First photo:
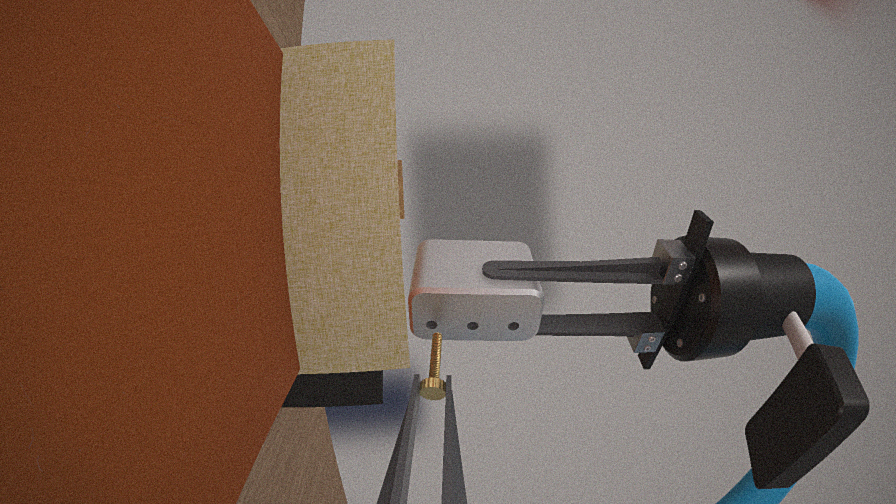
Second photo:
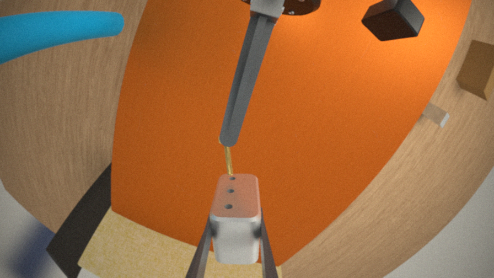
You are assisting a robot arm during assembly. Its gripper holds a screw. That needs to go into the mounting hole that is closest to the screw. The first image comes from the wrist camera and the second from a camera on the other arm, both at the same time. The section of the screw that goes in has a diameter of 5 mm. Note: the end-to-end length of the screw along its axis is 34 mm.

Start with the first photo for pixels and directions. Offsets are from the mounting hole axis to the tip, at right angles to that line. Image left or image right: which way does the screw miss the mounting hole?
Image right
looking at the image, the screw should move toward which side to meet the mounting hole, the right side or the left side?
the left side
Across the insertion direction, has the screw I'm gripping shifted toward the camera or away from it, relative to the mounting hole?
It has shifted away from the camera.
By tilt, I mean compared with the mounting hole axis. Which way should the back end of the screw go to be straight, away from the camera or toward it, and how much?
Toward the camera, 6 degrees.
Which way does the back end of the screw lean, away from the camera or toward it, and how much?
Away from the camera, 6 degrees.
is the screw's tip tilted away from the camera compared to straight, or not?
no
